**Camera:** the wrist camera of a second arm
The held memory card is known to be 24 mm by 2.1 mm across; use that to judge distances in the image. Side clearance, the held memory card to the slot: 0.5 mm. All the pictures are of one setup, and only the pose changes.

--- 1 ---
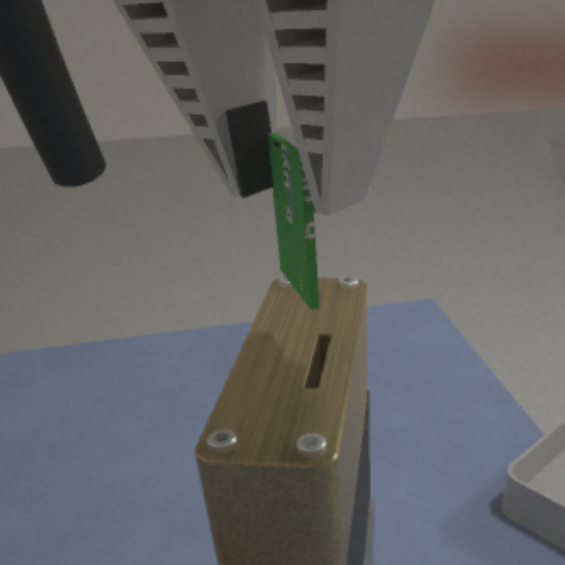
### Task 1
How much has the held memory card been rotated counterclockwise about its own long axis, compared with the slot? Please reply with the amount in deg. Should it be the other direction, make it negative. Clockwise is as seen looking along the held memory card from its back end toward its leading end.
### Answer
26

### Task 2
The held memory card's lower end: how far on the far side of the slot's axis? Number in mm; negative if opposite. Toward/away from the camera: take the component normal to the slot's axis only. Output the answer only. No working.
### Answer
4.1

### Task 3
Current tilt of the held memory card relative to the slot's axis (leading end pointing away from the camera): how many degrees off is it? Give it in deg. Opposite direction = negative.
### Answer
0
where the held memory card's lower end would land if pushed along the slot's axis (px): (303, 351)

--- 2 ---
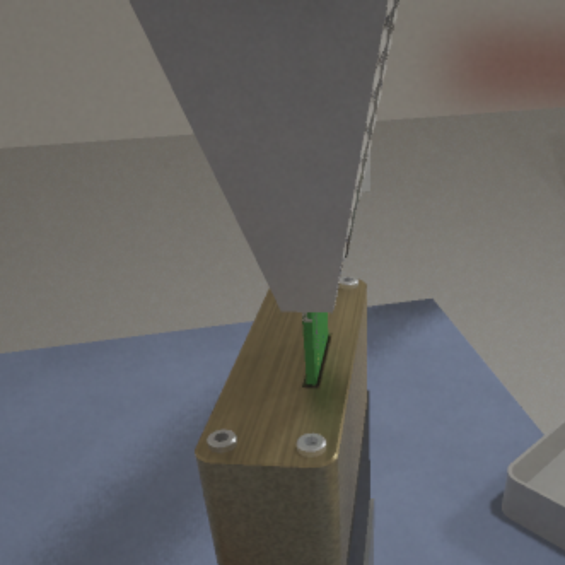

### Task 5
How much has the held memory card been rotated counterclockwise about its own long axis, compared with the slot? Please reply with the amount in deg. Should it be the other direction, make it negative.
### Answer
0

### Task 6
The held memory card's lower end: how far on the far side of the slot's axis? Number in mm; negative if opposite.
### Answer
0.0

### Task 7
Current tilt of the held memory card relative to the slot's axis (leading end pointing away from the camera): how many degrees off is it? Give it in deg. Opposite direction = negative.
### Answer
0
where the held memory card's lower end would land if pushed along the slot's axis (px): (318, 358)

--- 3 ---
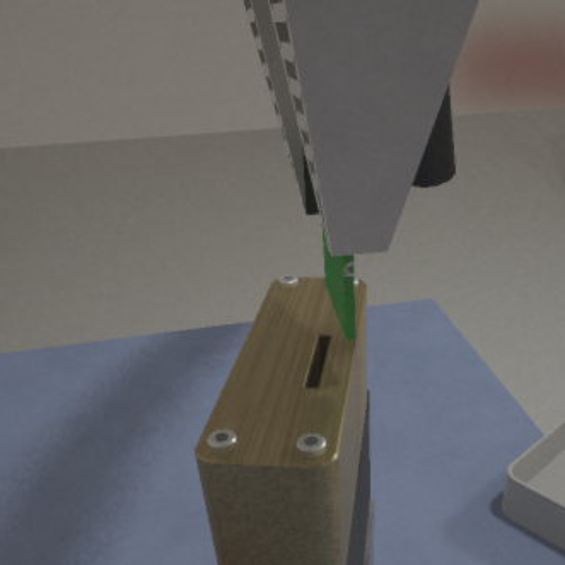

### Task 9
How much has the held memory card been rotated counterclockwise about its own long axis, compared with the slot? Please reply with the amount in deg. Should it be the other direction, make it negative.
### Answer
18

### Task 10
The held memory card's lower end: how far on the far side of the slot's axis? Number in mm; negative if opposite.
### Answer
0.6

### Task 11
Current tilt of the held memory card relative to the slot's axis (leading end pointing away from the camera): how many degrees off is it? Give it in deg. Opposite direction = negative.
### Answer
7
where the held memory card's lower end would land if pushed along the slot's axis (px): (341, 356)

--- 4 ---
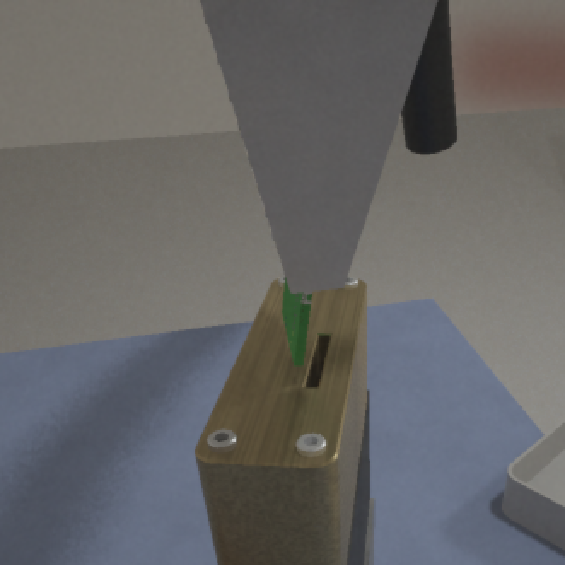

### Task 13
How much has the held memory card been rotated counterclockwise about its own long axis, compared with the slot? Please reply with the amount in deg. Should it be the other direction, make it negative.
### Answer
17

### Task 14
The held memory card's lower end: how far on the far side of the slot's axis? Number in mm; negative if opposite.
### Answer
1.4

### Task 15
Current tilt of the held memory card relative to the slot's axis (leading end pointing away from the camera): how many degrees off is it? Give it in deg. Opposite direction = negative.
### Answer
3
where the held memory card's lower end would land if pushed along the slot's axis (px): (293, 357)

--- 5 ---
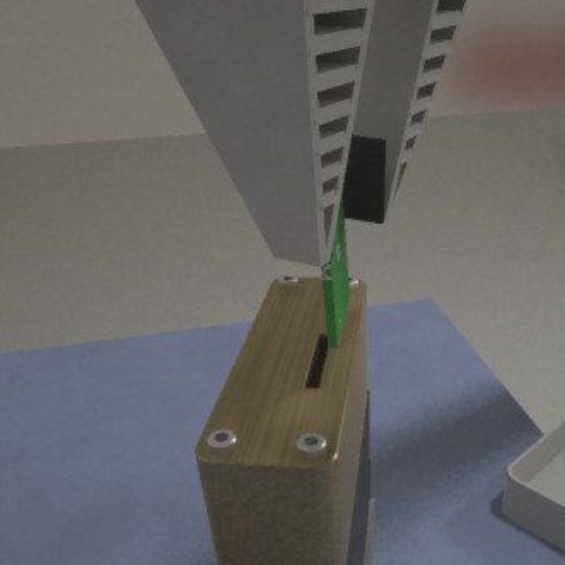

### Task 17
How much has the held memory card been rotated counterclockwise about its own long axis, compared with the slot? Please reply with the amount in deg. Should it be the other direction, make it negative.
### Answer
-1

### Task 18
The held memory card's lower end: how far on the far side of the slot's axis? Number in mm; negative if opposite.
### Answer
-0.9

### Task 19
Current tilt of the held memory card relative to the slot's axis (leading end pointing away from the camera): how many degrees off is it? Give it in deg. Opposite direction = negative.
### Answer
1
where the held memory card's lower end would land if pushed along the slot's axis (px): (340, 359)

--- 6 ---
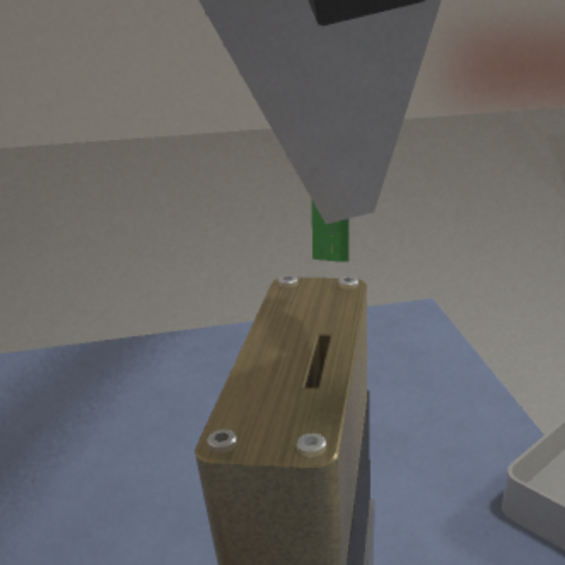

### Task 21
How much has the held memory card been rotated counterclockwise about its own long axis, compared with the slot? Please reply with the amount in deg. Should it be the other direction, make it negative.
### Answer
24

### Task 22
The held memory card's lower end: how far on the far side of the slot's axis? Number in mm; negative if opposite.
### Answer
10.2

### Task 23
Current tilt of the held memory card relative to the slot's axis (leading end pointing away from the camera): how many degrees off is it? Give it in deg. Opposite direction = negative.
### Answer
-20
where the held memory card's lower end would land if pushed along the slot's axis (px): (332, 337)

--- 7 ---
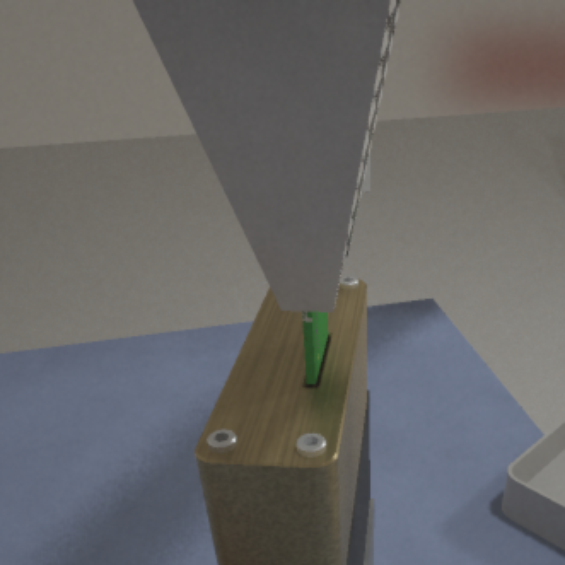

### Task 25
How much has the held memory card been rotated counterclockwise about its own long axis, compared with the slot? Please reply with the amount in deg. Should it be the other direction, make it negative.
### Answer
0

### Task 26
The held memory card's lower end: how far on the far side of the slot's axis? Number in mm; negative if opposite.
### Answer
0.1

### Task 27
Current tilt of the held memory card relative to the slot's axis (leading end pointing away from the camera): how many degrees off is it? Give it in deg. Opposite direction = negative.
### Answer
0
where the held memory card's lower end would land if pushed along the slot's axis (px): (318, 358)
